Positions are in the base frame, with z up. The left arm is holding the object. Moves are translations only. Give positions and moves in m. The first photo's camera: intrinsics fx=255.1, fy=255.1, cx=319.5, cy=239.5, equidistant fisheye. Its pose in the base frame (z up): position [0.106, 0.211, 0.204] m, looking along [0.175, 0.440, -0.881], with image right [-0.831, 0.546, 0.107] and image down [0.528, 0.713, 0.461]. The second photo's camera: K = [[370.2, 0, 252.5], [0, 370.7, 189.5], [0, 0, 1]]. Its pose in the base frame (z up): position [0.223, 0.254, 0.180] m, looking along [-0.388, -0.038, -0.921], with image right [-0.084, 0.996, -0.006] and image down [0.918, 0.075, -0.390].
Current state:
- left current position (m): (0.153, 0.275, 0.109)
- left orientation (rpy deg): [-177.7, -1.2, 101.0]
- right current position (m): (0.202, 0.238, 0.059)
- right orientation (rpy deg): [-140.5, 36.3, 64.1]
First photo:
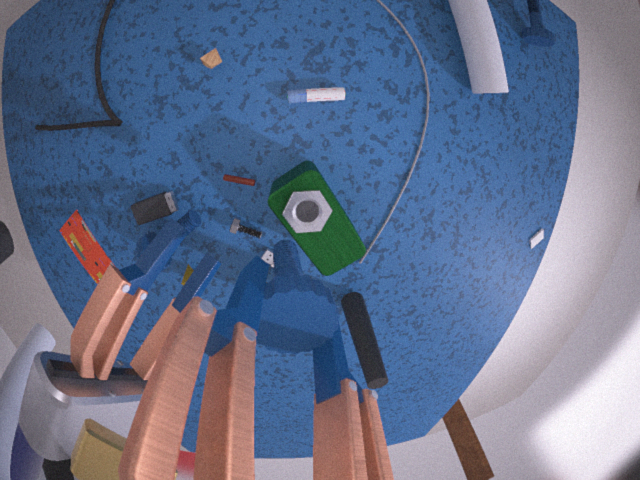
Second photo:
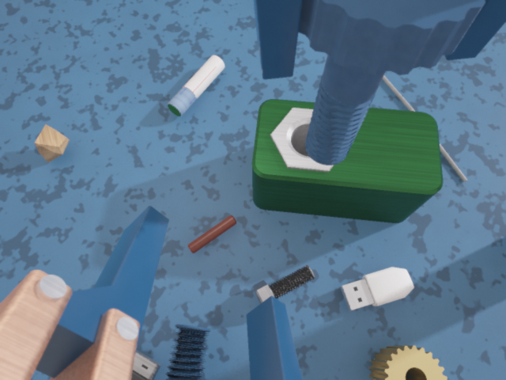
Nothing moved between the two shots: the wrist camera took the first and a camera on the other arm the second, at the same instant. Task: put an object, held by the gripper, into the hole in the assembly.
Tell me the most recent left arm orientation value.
[-177.7, -1.2, 101.0]
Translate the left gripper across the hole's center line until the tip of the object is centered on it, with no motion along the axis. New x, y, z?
(0.132, 0.273, 0.109)
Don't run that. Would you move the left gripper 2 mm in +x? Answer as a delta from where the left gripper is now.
(0.002, 0.000, 0.000)
